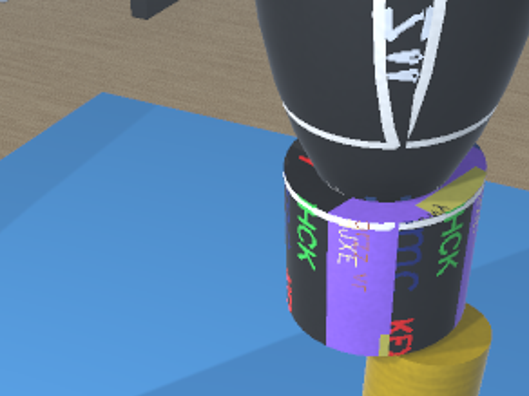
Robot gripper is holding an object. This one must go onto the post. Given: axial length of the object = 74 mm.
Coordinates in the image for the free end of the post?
(431, 327)

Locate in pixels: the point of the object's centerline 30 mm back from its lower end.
(389, 86)

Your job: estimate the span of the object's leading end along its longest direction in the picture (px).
177 px

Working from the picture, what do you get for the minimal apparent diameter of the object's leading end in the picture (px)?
114 px

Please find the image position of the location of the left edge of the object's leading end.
(288, 289)

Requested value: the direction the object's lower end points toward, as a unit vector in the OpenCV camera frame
[0.05, 0.66, 0.75]

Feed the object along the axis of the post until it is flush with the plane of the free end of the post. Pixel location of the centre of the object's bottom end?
(374, 305)

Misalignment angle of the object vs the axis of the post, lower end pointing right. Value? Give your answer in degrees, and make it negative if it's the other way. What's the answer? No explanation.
2

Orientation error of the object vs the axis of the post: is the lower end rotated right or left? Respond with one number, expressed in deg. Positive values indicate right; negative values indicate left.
2

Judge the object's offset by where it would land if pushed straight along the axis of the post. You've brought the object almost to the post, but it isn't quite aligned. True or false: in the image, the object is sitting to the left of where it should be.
True

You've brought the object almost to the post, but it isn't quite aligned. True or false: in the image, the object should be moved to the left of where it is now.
False

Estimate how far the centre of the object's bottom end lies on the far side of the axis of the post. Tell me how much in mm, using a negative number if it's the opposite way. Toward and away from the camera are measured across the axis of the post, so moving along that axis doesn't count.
3.4

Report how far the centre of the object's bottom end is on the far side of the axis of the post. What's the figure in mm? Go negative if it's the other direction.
3.4

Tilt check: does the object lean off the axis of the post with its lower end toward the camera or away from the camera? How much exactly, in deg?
Away, 5 degrees
